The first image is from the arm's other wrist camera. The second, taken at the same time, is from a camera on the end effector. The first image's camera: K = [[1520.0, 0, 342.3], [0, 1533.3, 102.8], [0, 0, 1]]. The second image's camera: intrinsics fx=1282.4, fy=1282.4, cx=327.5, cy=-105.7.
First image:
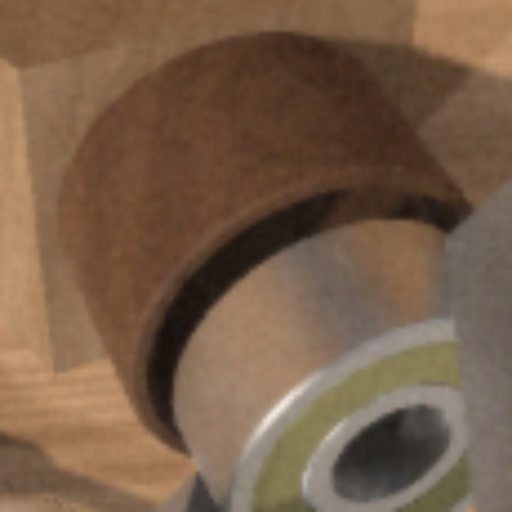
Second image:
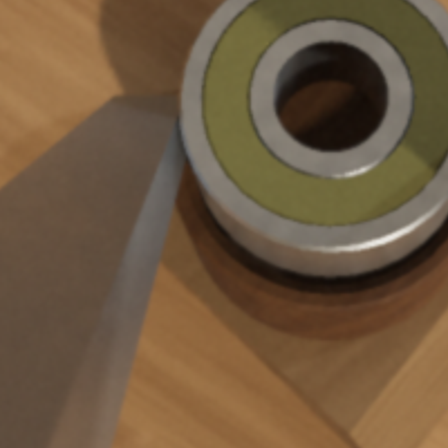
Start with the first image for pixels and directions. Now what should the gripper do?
It's lined up and straight, so guide it straight in.
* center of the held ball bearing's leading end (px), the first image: (330, 350)
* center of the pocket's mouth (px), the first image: (316, 326)
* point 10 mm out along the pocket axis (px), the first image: (374, 423)
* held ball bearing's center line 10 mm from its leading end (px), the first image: (390, 450)
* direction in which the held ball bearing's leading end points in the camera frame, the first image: [-0.42, -0.58, 0.70]
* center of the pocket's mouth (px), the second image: (330, 140)
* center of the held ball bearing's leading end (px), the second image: (330, 132)
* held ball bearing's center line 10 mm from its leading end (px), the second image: (330, 96)
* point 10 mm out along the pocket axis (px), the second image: (330, 106)
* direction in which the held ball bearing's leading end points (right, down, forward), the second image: [0.00, 0.45, 0.89]
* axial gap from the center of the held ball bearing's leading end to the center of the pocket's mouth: 2.6 mm
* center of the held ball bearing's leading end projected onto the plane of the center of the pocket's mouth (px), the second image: (330, 140)
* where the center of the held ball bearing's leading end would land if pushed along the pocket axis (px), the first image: (316, 326)
